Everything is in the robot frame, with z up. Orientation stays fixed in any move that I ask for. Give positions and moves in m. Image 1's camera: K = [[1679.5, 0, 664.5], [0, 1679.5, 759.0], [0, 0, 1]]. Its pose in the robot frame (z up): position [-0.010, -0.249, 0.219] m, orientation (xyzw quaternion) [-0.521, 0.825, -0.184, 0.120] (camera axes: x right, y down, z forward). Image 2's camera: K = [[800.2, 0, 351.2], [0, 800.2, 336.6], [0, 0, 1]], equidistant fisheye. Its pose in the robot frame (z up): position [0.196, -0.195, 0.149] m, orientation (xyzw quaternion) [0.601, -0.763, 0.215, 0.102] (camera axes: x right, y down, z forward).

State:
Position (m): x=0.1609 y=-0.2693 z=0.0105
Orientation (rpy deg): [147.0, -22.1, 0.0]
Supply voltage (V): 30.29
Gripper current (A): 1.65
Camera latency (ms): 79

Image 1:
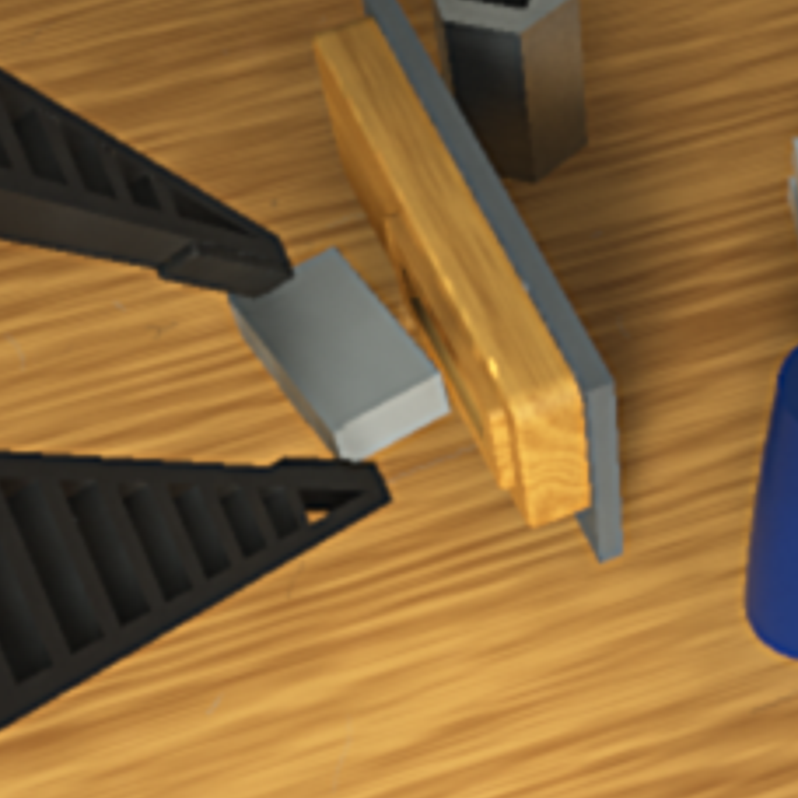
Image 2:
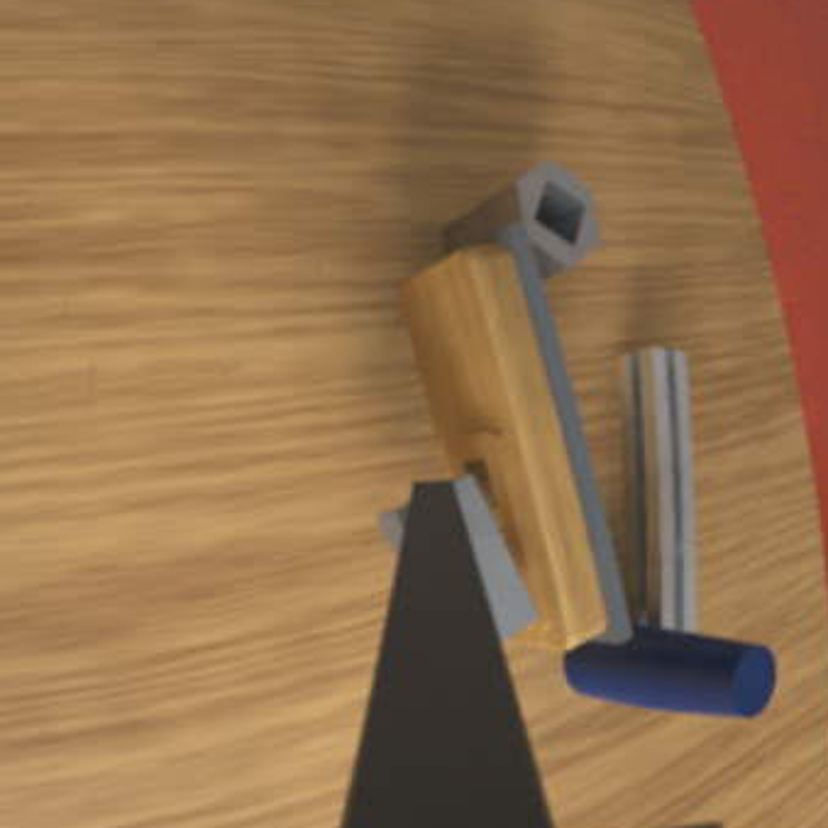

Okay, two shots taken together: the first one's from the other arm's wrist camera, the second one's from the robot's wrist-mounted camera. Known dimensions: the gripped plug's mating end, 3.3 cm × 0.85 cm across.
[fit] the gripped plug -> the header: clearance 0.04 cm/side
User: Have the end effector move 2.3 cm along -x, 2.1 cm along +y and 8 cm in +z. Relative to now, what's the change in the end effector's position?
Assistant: x=-0.0230 y=0.0210 z=0.0800
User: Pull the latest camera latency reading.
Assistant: 79 ms
